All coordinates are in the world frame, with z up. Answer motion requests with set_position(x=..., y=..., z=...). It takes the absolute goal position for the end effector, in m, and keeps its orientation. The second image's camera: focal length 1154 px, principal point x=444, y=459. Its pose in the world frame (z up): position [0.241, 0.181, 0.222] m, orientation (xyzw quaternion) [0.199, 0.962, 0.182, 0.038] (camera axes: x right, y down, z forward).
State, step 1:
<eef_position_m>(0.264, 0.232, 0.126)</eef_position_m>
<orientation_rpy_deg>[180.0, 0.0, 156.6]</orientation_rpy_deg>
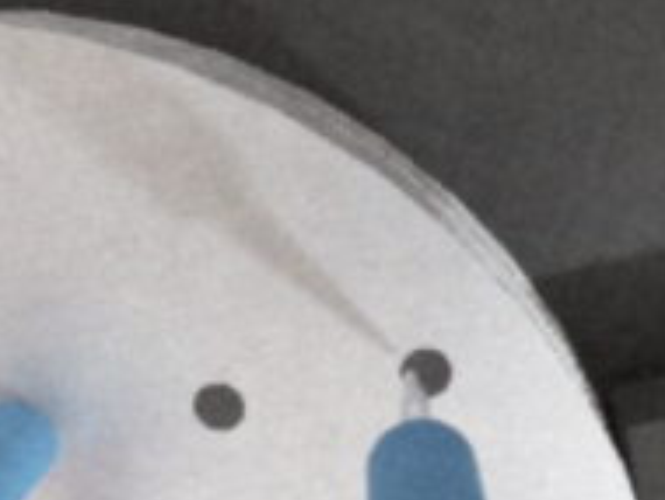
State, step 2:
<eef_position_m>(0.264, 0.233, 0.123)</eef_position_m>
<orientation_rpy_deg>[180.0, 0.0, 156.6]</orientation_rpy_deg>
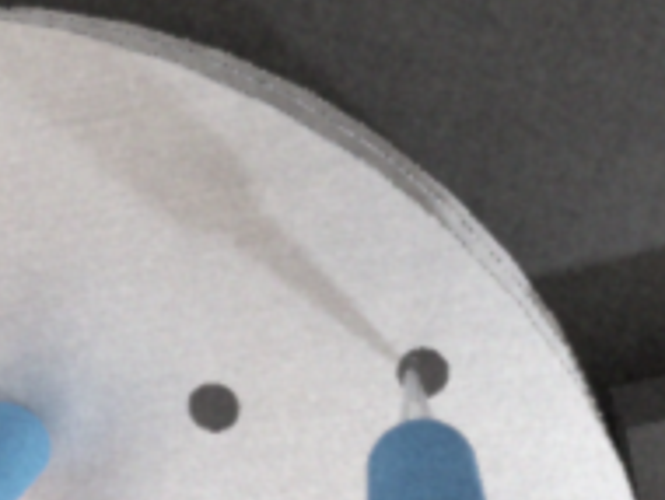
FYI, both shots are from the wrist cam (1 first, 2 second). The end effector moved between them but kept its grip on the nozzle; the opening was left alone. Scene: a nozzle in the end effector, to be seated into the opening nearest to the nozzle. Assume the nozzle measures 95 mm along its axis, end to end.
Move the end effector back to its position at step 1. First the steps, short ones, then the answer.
Now at (0.264, 0.233, 0.123)
Move by (0.000, -0.001, 0.003)
x: 0.264 + 0.000 = 0.264
y: 0.233 - 0.001 = 0.232
z: 0.123 + 0.003 = 0.126
Final answer: set_position(x=0.264, y=0.232, z=0.126)
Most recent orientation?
[180.0, 0.0, 156.6]
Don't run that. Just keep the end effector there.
set_position(x=0.264, y=0.233, z=0.123)
